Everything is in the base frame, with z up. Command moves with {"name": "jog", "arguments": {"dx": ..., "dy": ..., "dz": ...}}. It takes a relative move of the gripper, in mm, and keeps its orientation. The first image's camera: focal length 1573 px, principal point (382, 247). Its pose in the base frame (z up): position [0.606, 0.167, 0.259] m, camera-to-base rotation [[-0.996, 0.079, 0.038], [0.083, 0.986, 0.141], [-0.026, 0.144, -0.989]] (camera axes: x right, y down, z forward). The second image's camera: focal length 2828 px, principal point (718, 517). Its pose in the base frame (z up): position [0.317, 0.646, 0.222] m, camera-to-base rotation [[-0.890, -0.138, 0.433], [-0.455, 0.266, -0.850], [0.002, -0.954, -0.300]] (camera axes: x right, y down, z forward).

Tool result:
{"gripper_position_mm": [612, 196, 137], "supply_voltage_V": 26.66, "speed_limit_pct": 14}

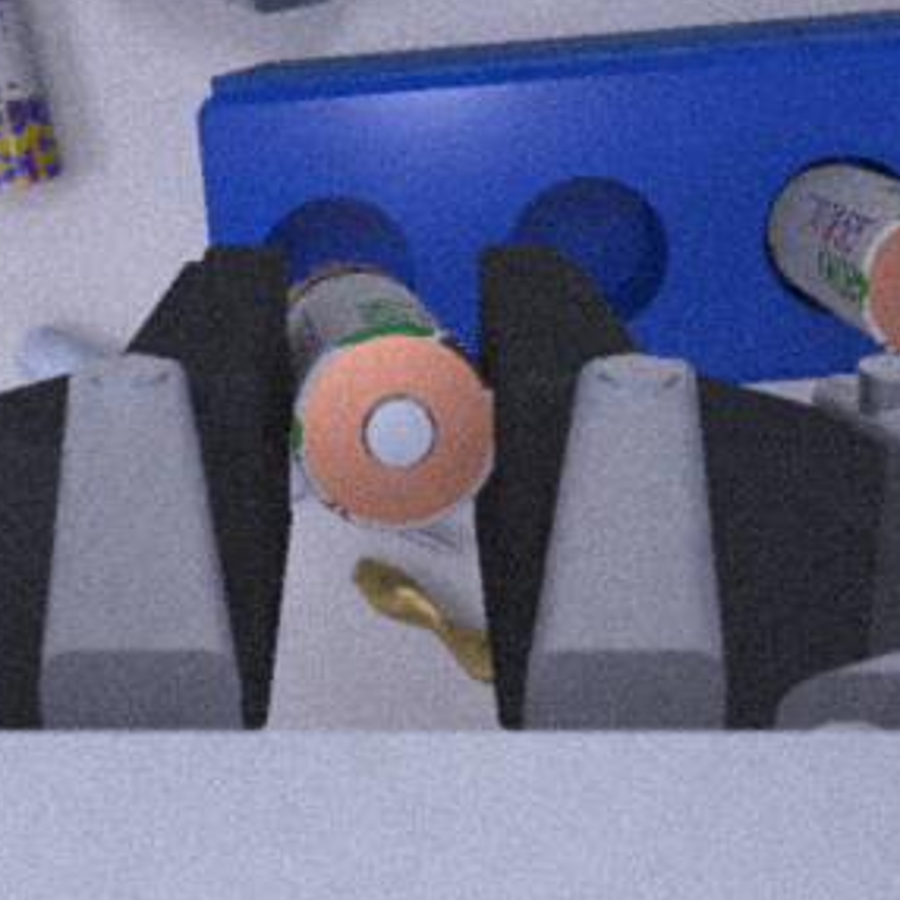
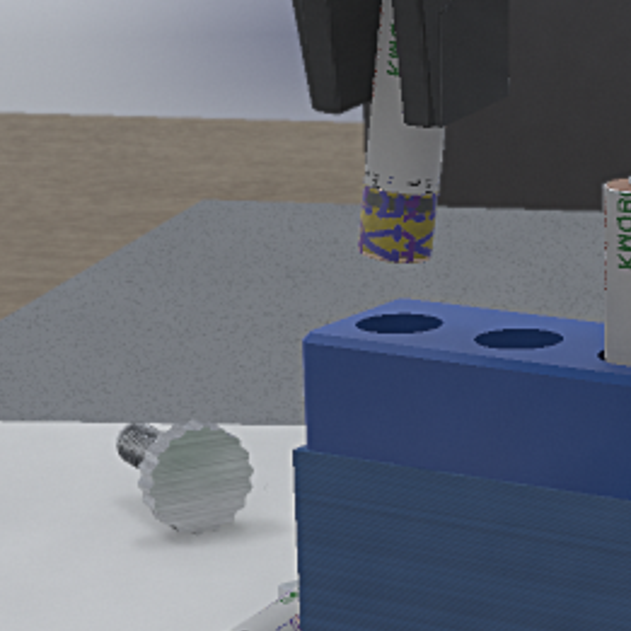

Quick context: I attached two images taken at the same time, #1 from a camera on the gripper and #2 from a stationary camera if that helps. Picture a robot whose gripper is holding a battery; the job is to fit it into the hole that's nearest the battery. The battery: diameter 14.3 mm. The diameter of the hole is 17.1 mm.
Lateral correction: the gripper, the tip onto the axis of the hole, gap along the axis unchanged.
{"name": "jog", "arguments": {"dx": 2, "dy": -4, "dz": 0}}
